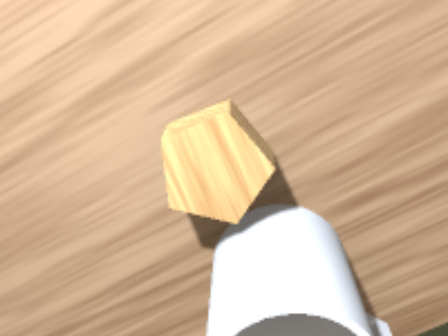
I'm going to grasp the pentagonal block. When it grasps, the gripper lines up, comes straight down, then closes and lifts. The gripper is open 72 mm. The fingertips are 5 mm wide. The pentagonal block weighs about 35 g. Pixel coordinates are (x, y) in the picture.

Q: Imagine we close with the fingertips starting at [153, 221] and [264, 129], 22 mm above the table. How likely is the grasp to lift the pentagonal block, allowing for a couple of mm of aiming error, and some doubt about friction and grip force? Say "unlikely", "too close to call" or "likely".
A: likely
